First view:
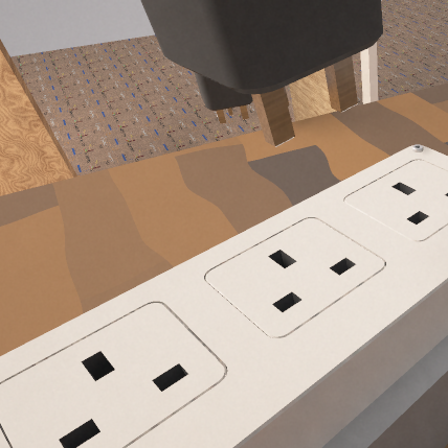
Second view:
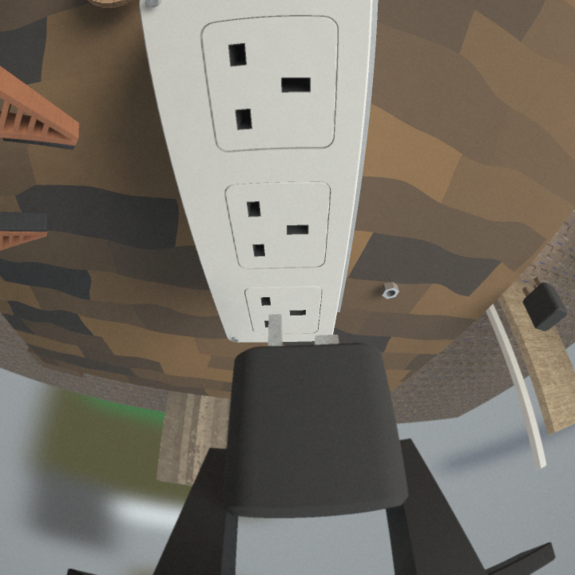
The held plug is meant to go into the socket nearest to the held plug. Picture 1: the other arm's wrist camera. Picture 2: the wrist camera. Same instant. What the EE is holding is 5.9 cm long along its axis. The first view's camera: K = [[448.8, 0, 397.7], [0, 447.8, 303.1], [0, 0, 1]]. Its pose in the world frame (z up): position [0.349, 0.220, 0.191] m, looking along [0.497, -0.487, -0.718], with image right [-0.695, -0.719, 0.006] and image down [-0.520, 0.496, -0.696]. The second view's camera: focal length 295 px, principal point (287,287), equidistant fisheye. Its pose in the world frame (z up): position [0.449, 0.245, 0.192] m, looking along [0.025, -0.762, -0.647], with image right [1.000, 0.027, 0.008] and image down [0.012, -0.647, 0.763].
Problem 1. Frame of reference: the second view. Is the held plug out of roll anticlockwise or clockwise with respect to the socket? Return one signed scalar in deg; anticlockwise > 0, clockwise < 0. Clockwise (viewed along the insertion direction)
0
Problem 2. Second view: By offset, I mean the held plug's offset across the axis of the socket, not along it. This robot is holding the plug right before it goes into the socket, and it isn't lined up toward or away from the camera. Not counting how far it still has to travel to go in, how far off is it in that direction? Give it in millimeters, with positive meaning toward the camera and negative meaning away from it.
-13.5 mm
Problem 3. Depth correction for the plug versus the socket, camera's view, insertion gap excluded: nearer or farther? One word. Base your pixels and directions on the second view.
nearer
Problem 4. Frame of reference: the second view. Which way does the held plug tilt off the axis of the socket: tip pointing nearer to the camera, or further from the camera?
Further
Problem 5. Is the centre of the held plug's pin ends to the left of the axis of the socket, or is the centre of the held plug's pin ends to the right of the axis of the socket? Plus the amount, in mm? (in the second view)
Right, 8.7 mm
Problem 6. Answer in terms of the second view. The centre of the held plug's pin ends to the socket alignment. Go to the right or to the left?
Left
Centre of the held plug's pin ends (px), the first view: (291,113)
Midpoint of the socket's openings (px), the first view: (296,269)
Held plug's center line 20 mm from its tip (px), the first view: (272,32)
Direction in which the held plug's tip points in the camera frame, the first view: [0.06, 0.65, 0.75]
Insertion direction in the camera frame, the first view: [-0.01, 0.70, 0.72]
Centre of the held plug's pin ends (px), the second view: (304,338)
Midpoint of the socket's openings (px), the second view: (279,230)
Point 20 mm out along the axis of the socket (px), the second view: (278,264)
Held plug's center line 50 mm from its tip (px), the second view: (312,484)
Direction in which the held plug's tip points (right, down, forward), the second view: [-0.01, -0.70, 0.71]
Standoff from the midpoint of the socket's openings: 43.0 mm
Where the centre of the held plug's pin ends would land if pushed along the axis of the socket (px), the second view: (300,253)
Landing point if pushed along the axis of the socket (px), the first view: (312,238)
